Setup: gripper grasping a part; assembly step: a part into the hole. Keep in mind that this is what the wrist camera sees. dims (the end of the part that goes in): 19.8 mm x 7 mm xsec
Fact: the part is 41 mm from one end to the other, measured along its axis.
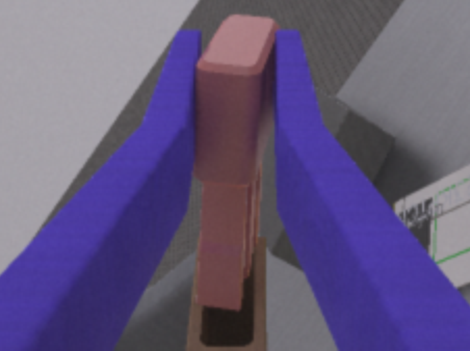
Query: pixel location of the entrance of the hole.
[229, 291]

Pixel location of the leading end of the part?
[229, 270]

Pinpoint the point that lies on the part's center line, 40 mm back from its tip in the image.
[241, 44]

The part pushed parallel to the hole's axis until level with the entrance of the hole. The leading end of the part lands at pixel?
[229, 279]

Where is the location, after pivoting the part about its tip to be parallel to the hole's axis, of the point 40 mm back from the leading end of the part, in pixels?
[230, 58]

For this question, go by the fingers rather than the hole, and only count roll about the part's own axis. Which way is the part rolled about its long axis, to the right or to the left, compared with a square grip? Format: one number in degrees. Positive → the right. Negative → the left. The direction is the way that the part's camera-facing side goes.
-9

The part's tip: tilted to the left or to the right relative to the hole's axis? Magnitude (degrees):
Left, 3 degrees

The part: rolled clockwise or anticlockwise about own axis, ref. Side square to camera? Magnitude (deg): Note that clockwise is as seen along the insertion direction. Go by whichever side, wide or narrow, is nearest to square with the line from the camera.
Clockwise, 10 degrees

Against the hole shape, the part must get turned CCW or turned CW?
CCW

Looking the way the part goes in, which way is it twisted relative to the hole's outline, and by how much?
Clockwise, 10°

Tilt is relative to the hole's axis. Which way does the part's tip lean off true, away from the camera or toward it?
Toward

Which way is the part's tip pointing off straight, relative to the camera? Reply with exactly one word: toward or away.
toward

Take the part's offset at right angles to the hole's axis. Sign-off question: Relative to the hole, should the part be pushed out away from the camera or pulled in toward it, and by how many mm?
In toward the camera, 2.5 mm

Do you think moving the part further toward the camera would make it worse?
No
